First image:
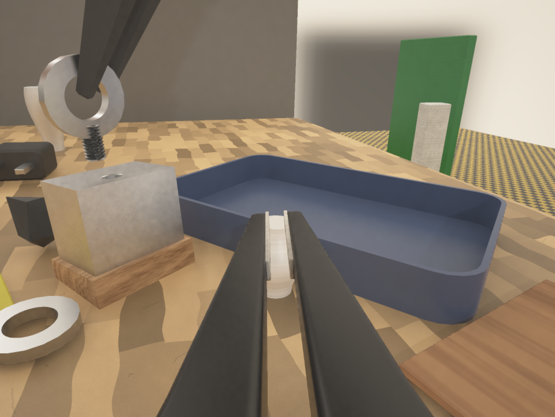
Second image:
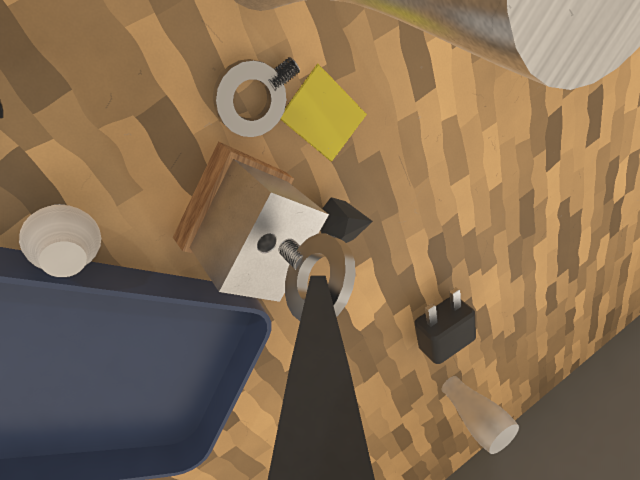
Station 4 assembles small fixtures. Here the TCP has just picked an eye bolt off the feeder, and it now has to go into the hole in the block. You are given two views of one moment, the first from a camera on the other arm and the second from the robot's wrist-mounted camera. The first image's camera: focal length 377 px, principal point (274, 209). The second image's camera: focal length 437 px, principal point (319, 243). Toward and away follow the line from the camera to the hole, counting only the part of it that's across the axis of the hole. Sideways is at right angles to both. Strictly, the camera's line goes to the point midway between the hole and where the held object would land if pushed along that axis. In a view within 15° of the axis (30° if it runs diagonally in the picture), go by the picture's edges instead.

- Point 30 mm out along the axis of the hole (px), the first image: (97, 100)
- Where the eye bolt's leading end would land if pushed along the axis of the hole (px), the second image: (278, 237)
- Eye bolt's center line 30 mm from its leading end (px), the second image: (327, 287)
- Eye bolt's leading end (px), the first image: (96, 159)
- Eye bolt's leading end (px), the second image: (287, 247)
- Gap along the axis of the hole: 8 mm
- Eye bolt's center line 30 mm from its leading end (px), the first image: (81, 80)
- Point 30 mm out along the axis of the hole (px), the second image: (307, 286)
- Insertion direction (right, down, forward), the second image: [-0.53, -0.49, 0.69]
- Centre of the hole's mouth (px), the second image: (267, 243)
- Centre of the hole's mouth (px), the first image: (111, 176)
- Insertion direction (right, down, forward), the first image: [0.05, 0.95, 0.32]

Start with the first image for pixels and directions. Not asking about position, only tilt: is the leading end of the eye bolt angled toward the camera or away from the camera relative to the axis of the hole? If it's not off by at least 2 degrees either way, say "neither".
Away

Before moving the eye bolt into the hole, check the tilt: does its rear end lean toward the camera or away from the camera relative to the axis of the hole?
Toward
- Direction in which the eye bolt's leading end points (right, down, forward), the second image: [-0.49, -0.44, 0.76]
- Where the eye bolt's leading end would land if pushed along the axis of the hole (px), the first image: (99, 177)
